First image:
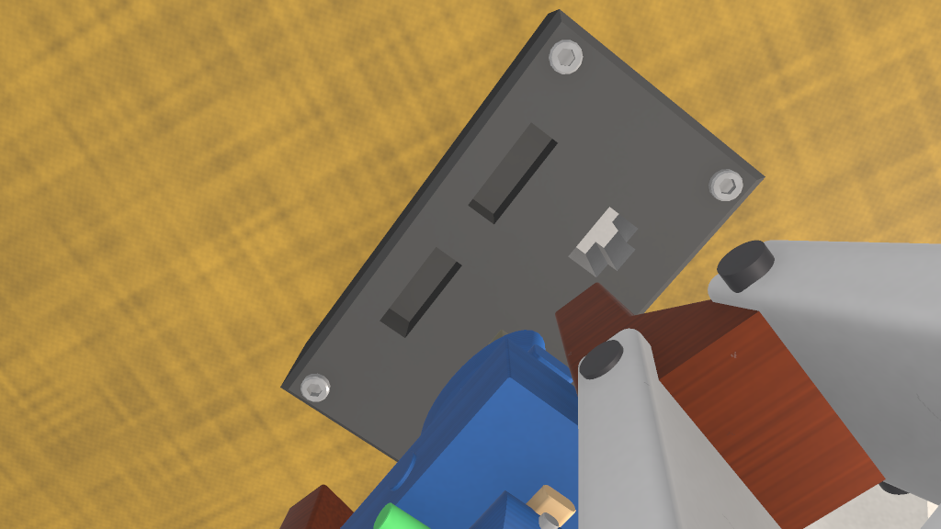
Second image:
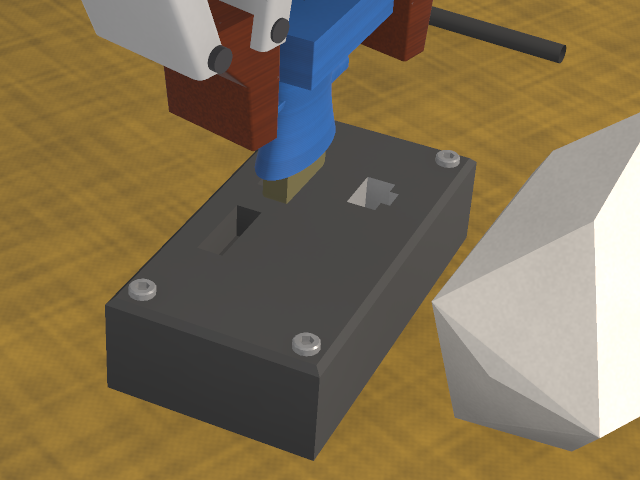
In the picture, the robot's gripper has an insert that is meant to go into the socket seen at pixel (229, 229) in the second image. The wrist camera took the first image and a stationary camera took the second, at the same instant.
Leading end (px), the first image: (481, 374)
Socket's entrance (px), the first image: (420, 293)
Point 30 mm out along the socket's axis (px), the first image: (402, 364)
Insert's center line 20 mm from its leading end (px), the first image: (481, 439)
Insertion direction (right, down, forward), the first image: [0.02, -0.31, 0.95]
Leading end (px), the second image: (294, 180)
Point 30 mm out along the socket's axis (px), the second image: (233, 108)
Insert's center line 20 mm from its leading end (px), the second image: (298, 95)
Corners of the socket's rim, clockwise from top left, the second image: (237, 205), (261, 212), (222, 255), (197, 247)
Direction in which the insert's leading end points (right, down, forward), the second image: [-0.06, 0.82, 0.57]
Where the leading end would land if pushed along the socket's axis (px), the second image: (290, 247)
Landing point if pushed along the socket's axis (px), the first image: (481, 334)

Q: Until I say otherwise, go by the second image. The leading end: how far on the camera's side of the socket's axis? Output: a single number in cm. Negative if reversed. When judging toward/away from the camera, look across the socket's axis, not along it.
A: 0.58

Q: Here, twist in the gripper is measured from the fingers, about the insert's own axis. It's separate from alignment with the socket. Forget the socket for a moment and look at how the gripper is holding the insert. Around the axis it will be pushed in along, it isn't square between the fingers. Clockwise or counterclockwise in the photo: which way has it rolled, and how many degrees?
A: counterclockwise, 13 degrees

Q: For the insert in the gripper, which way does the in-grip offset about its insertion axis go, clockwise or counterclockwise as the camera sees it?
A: counterclockwise

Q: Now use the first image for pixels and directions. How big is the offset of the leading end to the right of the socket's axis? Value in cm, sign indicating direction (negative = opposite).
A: 1.25
